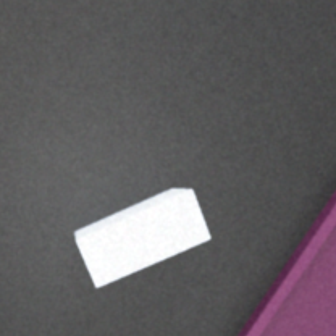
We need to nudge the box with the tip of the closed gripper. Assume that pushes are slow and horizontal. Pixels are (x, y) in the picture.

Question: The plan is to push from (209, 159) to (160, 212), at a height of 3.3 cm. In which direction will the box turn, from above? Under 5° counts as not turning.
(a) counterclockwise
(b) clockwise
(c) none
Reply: c
